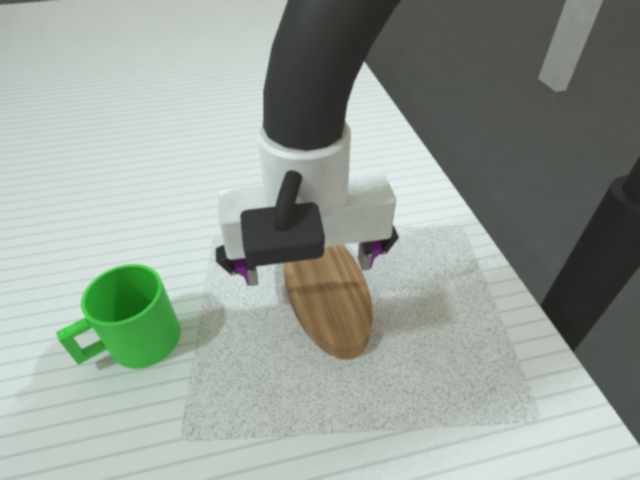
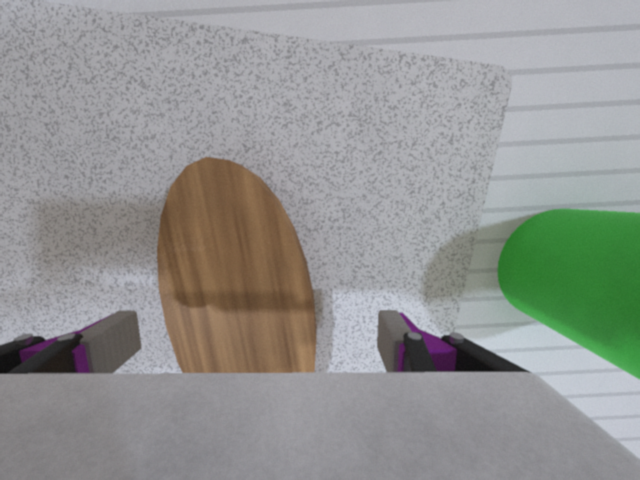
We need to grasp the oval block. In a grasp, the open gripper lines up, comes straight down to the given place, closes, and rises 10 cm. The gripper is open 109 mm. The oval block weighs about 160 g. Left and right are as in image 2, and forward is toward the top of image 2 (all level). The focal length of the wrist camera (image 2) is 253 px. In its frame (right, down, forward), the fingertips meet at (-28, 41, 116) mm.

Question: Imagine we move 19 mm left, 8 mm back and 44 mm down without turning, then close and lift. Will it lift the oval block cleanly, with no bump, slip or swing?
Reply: Yes

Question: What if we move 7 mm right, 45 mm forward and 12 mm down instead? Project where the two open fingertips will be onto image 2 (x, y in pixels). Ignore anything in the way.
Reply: (160, 230) and (389, 229)

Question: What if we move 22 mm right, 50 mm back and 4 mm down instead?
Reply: (200, 415) and (413, 415)

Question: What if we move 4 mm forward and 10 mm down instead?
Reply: (153, 311) and (372, 310)
